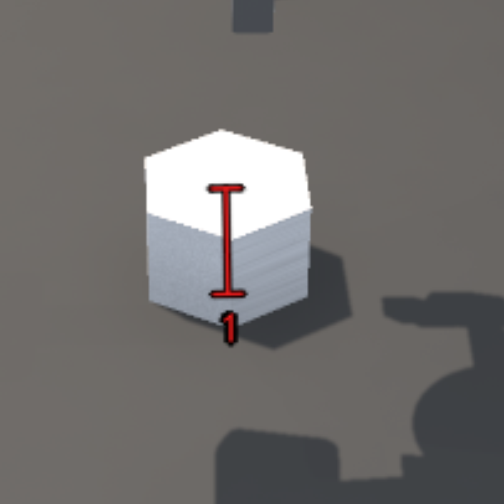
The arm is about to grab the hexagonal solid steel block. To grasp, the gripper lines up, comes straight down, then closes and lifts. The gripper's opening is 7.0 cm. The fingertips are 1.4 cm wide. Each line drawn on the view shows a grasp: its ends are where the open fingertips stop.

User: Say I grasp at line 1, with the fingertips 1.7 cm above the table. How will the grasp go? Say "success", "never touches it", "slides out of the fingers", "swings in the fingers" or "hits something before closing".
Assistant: hits something before closing
